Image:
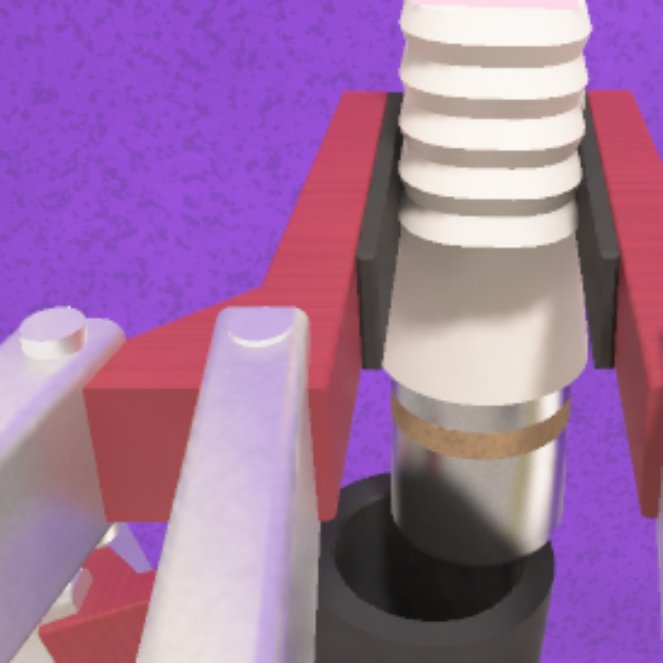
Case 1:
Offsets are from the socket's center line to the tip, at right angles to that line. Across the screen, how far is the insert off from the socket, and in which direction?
5 mm to the right

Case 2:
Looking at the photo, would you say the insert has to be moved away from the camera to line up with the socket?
No

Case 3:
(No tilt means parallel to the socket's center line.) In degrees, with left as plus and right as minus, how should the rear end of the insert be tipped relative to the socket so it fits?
-5°

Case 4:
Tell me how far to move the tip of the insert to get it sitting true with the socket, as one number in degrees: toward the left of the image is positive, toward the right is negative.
5°
